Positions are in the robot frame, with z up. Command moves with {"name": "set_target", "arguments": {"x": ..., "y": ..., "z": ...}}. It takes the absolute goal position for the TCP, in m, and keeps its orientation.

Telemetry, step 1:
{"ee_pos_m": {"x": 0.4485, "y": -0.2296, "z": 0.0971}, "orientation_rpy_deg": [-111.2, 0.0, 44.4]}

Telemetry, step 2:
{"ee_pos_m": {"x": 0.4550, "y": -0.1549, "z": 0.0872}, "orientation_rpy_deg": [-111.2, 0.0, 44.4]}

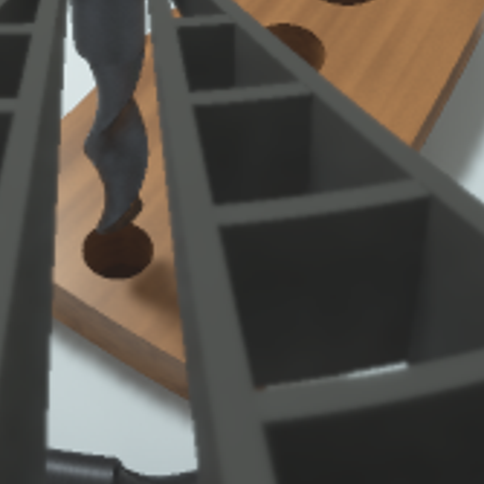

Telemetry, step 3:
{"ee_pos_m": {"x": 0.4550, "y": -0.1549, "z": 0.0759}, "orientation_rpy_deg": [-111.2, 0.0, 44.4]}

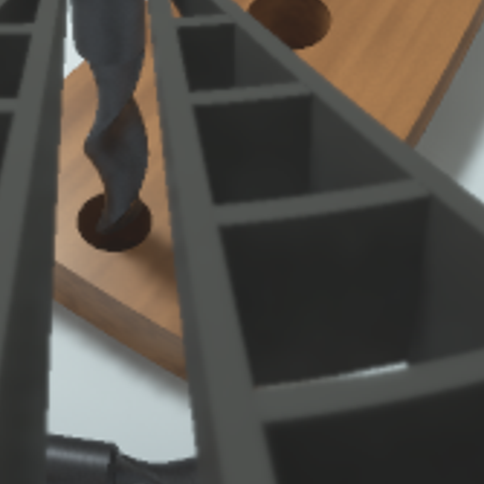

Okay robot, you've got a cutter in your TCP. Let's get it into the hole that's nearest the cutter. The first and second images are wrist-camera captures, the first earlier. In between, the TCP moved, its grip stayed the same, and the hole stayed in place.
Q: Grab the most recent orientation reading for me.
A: [-111.2, 0.0, 44.4]
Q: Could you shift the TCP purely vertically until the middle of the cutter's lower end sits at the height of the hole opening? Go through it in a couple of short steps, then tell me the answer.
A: Now at {"x": 0.4550, "y": -0.1549, "z": 0.0759}
Move by {"x": 0.0000, "y": 0.0000, "z": -0.0015}
x: 0.4550 + 0.0000 = 0.4550
y: -0.1549 + 0.0000 = -0.1549
z: 0.0759 - 0.0015 = 0.0744
Answer: {"name": "set_target", "arguments": {"x": 0.4550, "y": -0.1549, "z": 0.0744}}
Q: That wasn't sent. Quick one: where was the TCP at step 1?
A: {"x": 0.4485, "y": -0.2296, "z": 0.0971}
